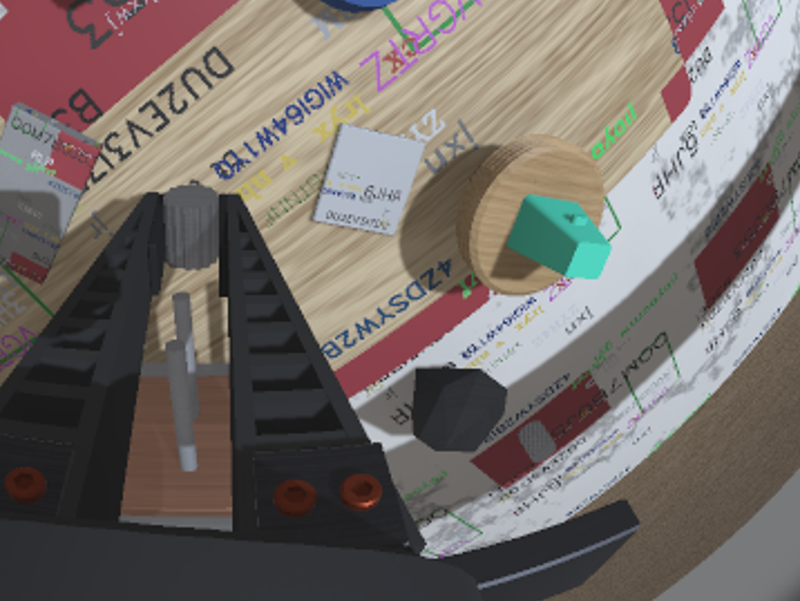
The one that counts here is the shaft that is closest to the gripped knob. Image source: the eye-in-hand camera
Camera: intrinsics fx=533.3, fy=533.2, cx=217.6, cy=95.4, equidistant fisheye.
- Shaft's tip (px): (181,296)
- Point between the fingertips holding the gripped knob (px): (193,217)
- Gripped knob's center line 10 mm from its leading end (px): (191,225)
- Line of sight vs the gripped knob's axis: 57°
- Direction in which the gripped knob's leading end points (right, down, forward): [0.00, 0.96, 0.28]
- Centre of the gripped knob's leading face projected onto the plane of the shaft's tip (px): (196,306)
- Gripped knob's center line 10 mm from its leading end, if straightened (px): (190,224)

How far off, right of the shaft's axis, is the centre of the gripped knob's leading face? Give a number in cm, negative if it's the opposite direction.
0.43

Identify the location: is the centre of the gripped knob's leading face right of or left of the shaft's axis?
Right

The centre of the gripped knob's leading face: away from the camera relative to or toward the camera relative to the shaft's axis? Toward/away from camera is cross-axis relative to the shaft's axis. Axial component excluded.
Toward

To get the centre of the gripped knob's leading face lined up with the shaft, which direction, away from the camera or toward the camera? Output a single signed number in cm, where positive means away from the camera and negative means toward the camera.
0.64

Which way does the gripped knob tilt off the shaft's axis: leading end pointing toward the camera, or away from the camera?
Away

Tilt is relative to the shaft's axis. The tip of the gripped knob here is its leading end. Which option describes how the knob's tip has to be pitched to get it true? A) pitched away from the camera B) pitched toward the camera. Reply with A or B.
B
